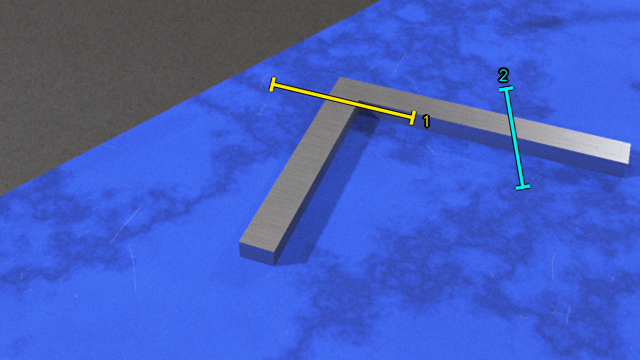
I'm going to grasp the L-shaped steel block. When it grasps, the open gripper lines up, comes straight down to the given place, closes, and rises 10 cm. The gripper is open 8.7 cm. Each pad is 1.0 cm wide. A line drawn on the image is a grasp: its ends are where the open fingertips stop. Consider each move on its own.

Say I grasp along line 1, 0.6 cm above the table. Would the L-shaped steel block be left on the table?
Yes

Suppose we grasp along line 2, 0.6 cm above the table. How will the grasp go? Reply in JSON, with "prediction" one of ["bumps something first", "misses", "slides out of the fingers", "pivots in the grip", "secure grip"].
{"prediction": "pivots in the grip"}
